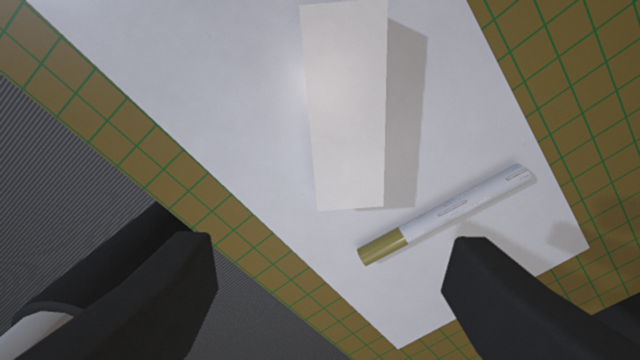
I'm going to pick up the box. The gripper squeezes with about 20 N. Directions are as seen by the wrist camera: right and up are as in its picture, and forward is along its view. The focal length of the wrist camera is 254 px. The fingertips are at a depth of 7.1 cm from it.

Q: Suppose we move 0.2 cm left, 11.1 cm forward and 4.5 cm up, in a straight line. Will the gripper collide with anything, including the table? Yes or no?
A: Yes
